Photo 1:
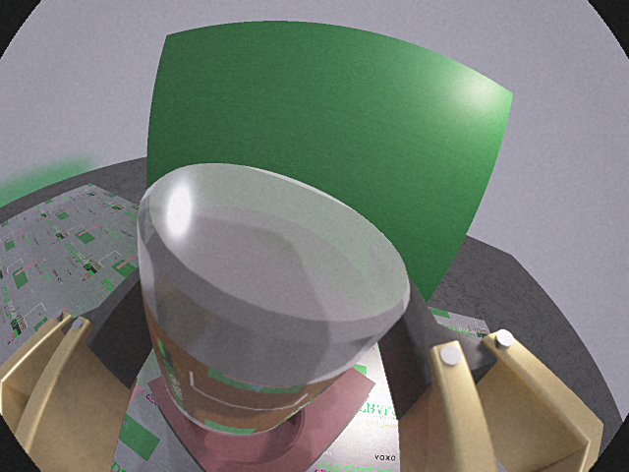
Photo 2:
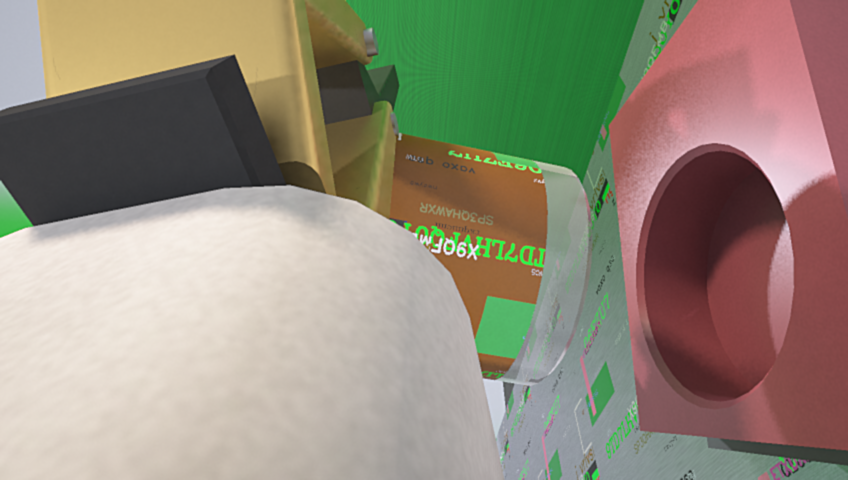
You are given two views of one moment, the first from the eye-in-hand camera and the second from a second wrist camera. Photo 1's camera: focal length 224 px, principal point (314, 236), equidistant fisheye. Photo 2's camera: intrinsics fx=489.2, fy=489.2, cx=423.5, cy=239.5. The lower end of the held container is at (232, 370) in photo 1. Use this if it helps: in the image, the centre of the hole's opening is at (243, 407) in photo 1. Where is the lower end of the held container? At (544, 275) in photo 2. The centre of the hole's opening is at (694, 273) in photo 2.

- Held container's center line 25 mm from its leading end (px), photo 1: (241, 345)
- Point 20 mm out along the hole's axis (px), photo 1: (243, 397)
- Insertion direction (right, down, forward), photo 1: [-0.24, 0.87, 0.44]
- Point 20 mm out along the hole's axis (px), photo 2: (625, 270)
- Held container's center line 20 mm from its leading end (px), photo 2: (479, 263)
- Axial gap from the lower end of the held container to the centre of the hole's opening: 42 mm
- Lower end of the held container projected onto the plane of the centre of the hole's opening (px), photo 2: (681, 281)
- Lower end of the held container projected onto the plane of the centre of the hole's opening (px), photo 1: (235, 399)
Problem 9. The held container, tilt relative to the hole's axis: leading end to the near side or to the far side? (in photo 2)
Far side
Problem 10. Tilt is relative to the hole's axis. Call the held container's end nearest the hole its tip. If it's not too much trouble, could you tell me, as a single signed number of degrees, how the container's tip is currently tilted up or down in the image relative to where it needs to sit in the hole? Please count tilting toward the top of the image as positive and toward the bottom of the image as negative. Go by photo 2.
-8°
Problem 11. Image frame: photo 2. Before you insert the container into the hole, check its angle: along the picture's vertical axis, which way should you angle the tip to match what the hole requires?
Up
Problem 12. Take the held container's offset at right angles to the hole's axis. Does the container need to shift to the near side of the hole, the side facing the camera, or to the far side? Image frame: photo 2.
near
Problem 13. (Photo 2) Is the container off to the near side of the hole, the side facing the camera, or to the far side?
far
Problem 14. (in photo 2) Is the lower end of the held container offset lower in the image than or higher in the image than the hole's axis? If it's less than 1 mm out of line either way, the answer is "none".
Lower
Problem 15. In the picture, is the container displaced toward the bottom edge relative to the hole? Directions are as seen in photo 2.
Yes
